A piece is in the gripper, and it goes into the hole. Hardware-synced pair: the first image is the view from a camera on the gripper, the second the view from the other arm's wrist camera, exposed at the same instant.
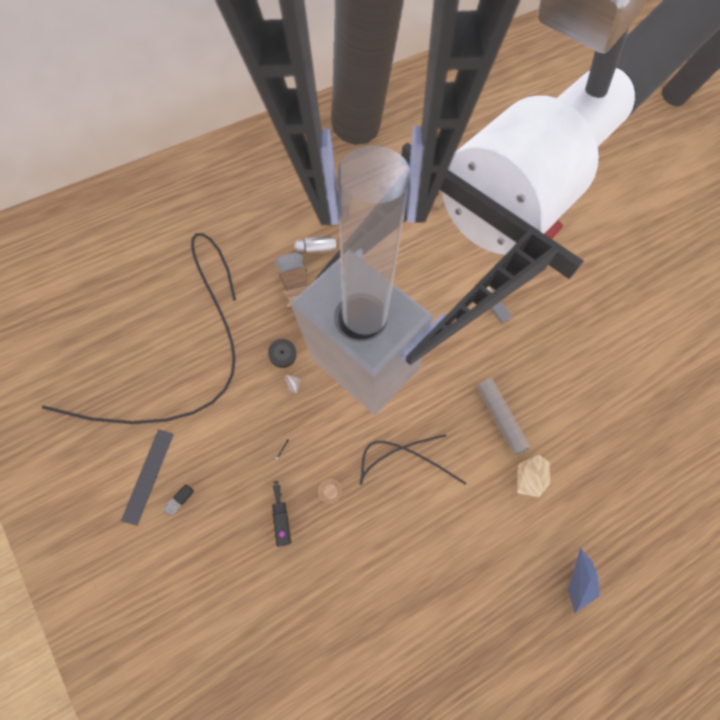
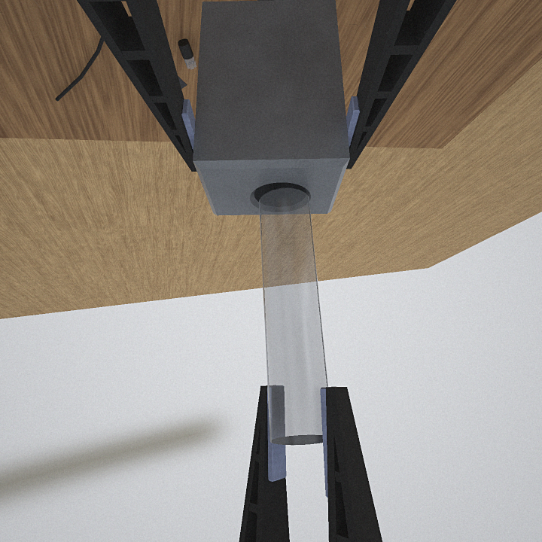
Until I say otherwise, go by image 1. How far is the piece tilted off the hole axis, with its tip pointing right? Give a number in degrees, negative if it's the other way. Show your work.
Tip at (364, 315)
50 mm back along its center line: (368, 256)
If it were straight, that would be at (361, 257)
The difference has a component of 7.4 px right
At about 2.61 px/mm, that's 7.4 / 2.61 = 2.8 mm
Its back end leans asin(2.8 / 50) = 3° that way, so its tip points left
Answer: -3
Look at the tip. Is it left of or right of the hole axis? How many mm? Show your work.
Tip at (364, 315), hole at (360, 316)
Gap along the axis ≈ 1.6 mm
Pushed straight in, it lands at (365, 316)
Its miss has a component of 4.4 px right
Scale that way ≈ 2.04 px/mm
Offset = 4.4 / 2.04 = 2.2 mm
Answer: 2.2 mm right
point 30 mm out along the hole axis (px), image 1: (358, 285)
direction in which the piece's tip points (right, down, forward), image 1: [-0.02, 0.35, 0.94]
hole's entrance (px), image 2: (280, 198)
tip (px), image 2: (283, 200)
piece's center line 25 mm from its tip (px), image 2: (287, 254)
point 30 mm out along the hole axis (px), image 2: (281, 264)
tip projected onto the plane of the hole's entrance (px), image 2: (283, 196)
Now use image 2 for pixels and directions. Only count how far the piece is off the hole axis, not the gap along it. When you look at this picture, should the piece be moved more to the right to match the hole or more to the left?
left
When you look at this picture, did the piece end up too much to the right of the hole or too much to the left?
right
